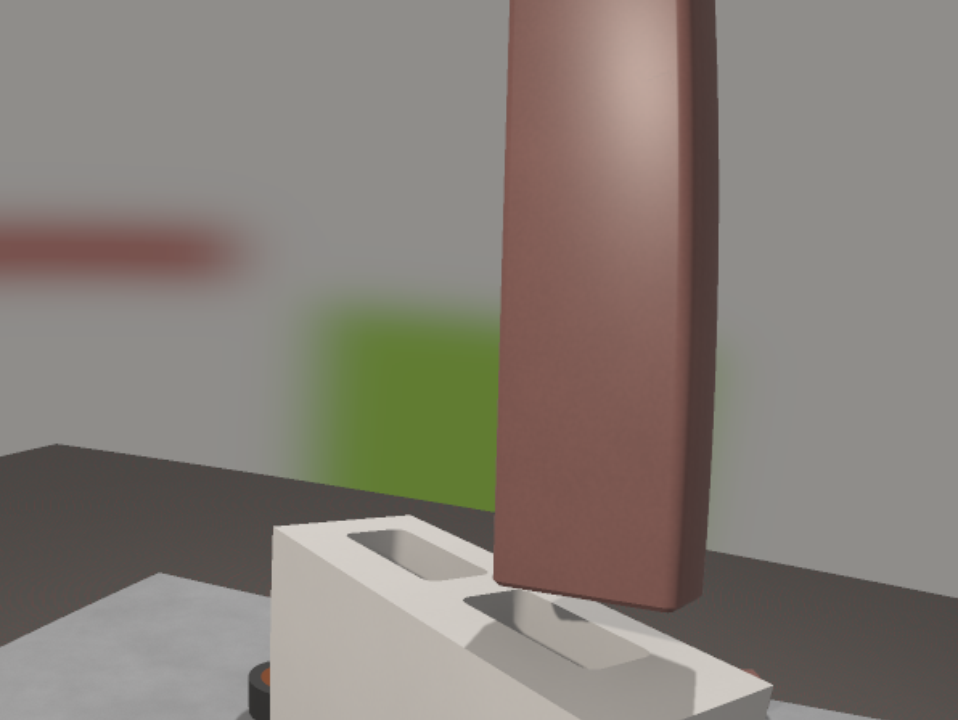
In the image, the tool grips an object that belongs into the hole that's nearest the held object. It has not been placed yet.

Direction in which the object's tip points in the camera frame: [-0.03, 0.98, 0.20]
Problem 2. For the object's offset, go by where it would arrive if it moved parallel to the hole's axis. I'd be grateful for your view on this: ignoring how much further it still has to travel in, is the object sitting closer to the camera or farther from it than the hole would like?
closer
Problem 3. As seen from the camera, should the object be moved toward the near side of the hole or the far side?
far
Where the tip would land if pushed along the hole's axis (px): [589, 634]
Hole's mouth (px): [552, 625]
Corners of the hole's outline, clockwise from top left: [457, 598], [522, 588], [656, 654], [589, 672]
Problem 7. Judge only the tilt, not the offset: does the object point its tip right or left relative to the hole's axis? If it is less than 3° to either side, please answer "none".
Right
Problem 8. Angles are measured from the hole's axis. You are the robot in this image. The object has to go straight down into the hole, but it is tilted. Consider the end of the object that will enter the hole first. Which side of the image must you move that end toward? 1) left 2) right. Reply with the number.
1
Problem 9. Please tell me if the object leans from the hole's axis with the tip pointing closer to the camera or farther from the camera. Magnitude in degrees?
6° closer
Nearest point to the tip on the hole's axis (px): [558, 583]
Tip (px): [596, 591]
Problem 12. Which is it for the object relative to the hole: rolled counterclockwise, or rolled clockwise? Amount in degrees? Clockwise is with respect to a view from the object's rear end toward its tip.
18° counterclockwise
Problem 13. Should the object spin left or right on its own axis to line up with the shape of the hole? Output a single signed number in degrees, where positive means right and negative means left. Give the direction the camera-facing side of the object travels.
-18
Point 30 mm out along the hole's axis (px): [578, 437]
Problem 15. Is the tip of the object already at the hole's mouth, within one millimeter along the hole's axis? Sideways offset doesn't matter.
No
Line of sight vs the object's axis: 78°
